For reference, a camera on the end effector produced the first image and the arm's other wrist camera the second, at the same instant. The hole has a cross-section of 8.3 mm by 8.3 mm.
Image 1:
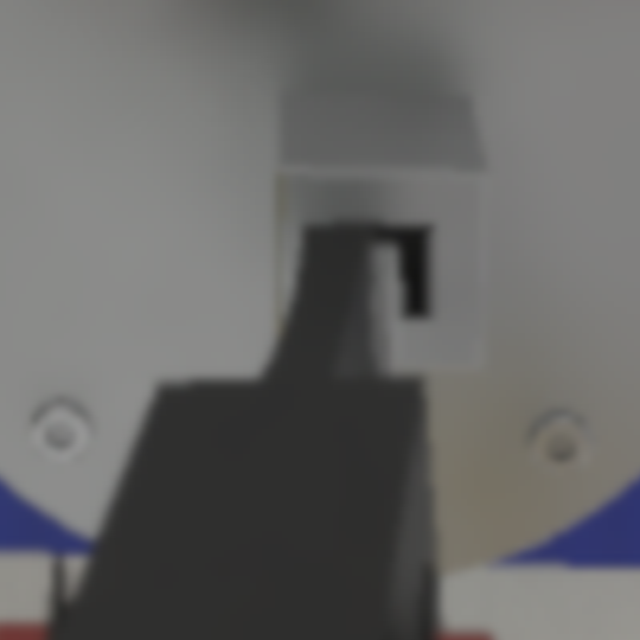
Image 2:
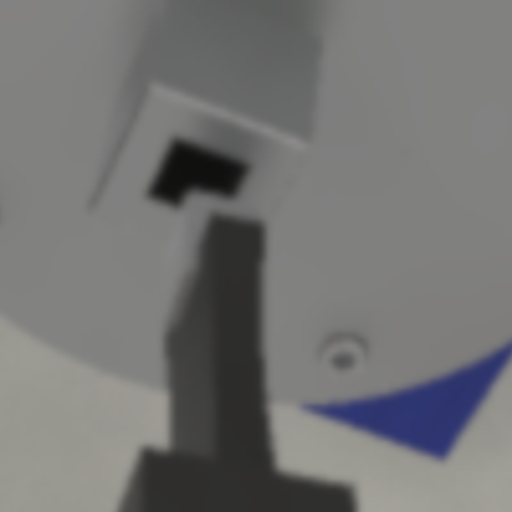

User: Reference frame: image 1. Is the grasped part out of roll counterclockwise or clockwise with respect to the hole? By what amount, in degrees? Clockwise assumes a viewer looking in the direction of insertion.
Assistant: Counterclockwise, 6°

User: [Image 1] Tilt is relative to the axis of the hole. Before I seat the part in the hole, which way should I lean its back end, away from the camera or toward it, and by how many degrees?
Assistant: Away from the camera, by 2 degrees.

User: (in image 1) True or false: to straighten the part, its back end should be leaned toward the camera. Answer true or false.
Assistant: false

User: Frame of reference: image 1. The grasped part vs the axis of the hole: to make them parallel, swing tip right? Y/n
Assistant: No

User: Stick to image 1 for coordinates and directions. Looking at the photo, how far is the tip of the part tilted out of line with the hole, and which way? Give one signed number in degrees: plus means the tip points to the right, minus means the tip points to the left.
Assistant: 7°

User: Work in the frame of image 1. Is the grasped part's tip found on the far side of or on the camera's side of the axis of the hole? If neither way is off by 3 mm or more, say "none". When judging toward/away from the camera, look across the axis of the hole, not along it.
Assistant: none
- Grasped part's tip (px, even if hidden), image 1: (355, 282)
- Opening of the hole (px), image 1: (381, 270)
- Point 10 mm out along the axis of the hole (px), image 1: (386, 319)
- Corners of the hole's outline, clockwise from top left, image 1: (331, 221), (433, 223), (430, 319), (329, 317)
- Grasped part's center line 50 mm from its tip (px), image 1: (282, 582)
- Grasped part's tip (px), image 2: (212, 217)
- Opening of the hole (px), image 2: (197, 180)
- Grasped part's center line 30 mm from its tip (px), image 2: (216, 450)
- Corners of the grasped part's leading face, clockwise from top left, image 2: (193, 192), (246, 203), (231, 243), (179, 232)
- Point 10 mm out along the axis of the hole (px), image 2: (186, 244)
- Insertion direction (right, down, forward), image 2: [0.09, -0.51, 0.85]
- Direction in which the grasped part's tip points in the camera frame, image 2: [-0.02, -0.57, 0.82]
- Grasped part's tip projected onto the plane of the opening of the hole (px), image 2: (216, 193)
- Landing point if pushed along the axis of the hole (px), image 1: (354, 263)

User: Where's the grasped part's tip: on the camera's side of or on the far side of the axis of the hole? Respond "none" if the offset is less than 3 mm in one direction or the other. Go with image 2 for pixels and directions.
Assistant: none

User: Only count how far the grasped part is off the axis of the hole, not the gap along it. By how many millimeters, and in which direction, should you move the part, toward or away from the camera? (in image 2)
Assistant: 1 mm toward the camera

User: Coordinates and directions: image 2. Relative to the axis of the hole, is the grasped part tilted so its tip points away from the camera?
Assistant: No

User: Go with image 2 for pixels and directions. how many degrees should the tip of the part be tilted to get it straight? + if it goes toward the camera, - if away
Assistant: -3°
